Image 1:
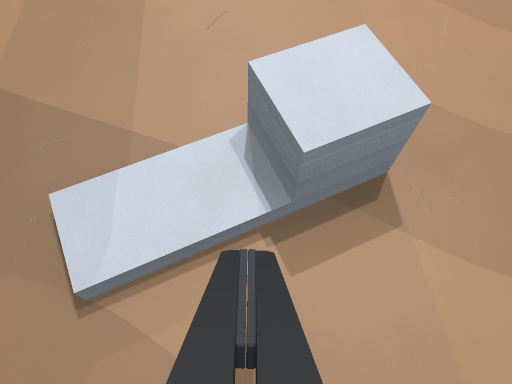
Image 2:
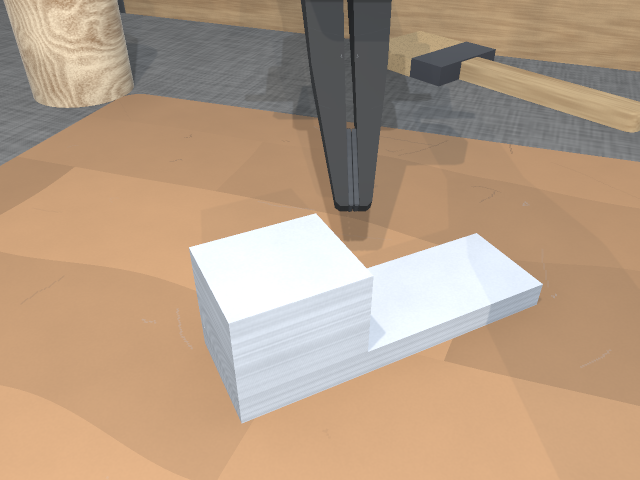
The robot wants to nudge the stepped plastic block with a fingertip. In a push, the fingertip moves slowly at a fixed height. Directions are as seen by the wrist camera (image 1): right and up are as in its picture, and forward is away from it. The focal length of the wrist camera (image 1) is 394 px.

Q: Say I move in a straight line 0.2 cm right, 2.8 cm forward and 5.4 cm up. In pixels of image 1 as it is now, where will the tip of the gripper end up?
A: [256, 79]

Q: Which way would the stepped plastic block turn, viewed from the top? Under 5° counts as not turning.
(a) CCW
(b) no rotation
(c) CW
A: c
